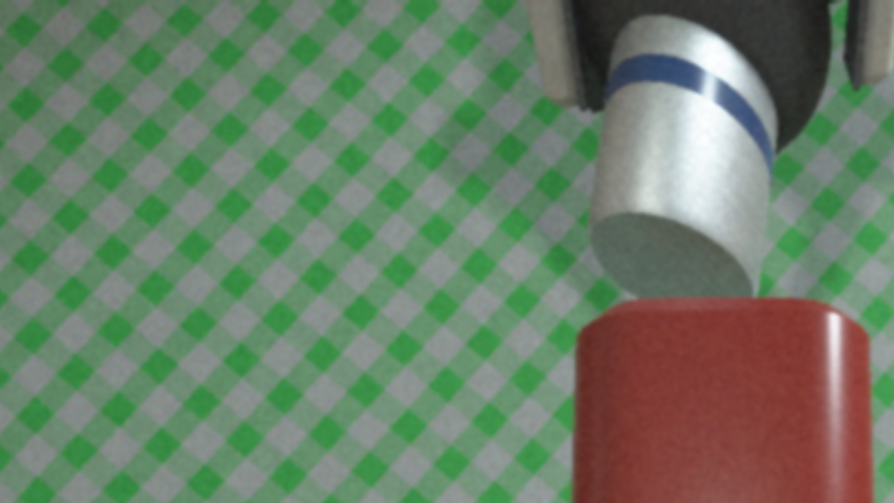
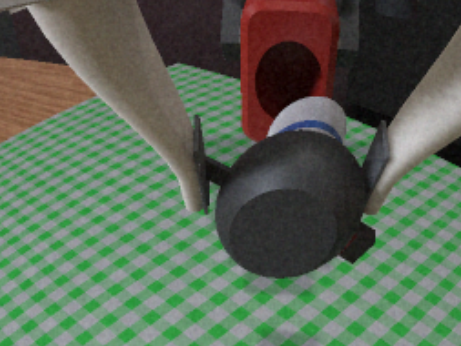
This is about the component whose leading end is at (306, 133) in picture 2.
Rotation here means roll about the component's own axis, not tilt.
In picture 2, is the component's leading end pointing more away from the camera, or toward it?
Away
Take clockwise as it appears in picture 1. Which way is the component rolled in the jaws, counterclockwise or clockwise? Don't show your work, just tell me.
Counterclockwise
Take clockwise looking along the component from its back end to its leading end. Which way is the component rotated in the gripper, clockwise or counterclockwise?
Clockwise
